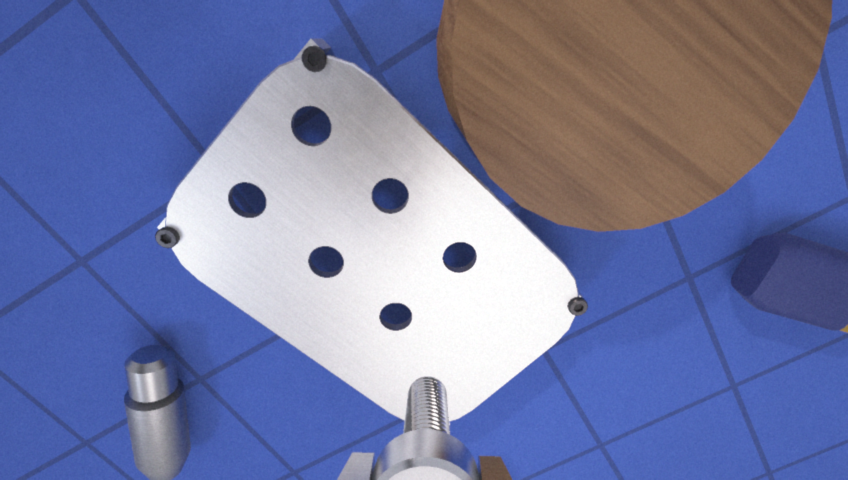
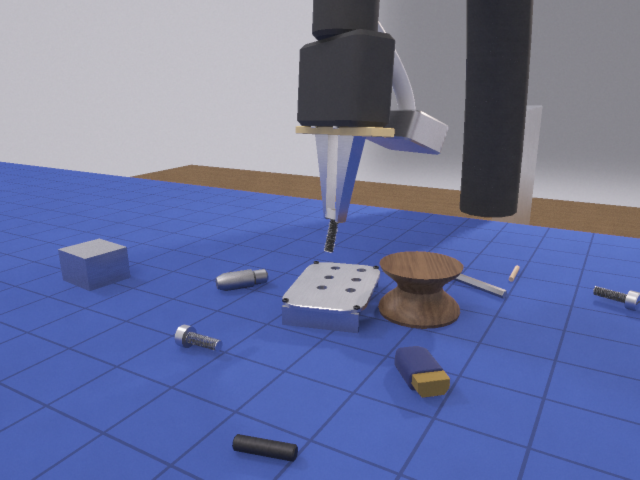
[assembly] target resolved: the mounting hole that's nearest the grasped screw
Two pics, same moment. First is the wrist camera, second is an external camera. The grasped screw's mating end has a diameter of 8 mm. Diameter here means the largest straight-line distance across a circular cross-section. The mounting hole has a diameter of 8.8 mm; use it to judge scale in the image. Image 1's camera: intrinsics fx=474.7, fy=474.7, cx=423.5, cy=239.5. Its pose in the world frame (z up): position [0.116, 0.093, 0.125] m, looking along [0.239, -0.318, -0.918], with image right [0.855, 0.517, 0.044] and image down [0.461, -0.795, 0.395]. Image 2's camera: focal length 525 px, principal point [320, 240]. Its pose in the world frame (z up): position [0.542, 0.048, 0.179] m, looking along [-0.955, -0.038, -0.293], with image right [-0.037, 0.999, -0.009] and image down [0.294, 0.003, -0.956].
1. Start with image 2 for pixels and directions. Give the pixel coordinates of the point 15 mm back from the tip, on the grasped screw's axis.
[332, 232]
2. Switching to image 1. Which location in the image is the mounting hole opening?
[395, 316]
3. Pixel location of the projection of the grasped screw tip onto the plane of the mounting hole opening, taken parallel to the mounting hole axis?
[421, 308]
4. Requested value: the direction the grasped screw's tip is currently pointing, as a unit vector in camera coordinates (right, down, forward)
[0.02, -0.15, 0.99]
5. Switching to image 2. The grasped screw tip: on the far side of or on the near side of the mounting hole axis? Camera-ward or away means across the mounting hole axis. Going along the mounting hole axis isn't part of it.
near side
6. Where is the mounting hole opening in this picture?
[322, 287]
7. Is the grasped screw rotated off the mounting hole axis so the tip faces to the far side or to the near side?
near side
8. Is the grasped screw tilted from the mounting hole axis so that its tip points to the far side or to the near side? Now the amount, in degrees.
10.4° to the near side
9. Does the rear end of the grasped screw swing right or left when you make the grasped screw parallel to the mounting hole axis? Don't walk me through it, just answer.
left
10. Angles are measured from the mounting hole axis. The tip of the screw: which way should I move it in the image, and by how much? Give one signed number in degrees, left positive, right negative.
-11.1°
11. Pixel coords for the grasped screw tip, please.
[328, 251]
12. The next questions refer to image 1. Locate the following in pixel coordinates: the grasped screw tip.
[427, 393]
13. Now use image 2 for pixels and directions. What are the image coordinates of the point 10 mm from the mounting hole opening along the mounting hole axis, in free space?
[321, 275]
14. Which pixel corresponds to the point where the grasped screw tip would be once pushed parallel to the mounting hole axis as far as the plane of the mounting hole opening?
[328, 289]
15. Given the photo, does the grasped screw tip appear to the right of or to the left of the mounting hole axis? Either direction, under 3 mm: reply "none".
right
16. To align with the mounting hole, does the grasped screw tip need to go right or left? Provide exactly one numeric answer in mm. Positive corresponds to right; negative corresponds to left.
-5.4
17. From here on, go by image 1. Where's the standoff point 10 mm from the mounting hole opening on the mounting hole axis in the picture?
[395, 339]
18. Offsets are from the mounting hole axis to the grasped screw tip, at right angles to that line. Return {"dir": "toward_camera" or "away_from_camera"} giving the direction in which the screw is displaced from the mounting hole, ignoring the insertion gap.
{"dir": "toward_camera"}
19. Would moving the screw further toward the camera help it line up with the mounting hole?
No
